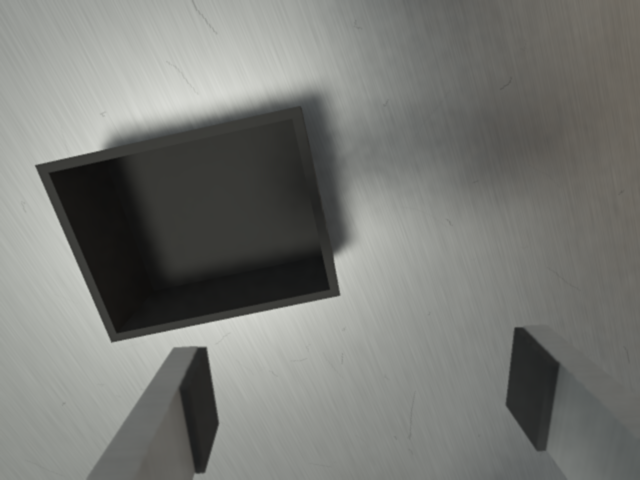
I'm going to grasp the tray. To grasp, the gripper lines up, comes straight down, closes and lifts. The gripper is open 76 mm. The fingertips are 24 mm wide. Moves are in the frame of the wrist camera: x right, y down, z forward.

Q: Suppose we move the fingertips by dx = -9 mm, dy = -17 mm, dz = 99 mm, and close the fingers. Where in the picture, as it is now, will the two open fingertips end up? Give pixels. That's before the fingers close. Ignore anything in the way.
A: (249, 280) and (398, 271)

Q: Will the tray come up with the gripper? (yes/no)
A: no
